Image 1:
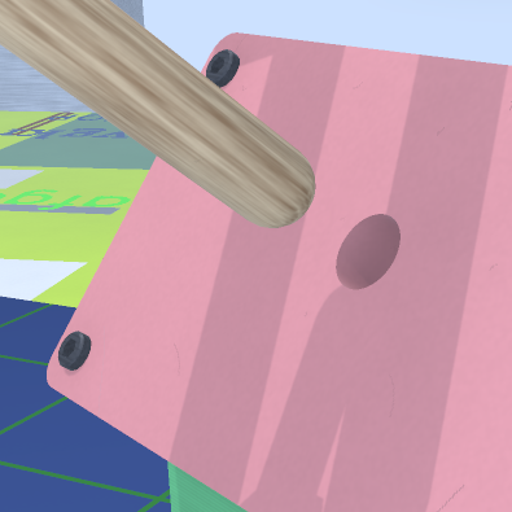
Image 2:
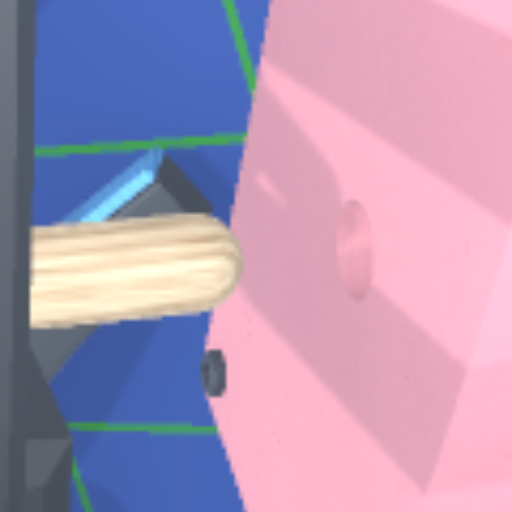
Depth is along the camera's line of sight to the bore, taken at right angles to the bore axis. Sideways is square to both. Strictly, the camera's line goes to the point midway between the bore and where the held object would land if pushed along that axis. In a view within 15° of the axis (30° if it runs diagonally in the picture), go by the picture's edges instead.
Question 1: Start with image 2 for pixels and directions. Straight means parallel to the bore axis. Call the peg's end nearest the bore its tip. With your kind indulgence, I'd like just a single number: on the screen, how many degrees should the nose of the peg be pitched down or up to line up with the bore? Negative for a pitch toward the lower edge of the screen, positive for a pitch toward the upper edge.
-2°
